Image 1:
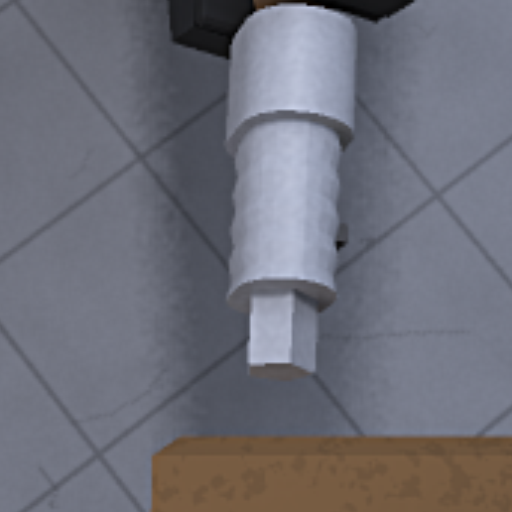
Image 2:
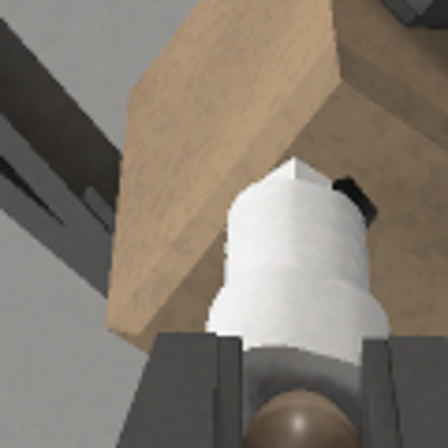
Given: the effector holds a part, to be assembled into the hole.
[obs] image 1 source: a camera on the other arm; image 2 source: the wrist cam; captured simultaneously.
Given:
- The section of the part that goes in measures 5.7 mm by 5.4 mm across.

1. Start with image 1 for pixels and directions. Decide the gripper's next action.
Swing the part's tail end 2 deg to the left, pivoting on its tip. Turn it 19 deg clockwise, as seen from its tail end. Move the part 2 mm to the right and 6 mm further from the camera. Then push it straight in.
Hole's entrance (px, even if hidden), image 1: [301, 455]
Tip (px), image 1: [278, 371]
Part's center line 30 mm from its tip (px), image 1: [293, 39]
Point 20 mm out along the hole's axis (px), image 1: [300, 229]
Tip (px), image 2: [295, 189]
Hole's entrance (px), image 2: [336, 213]
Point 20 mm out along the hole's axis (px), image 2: [349, 341]
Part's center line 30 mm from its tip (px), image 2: [300, 415]
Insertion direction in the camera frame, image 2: [0.02, -0.31, 0.95]
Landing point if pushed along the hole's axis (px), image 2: [293, 158]
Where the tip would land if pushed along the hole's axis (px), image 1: [277, 438]
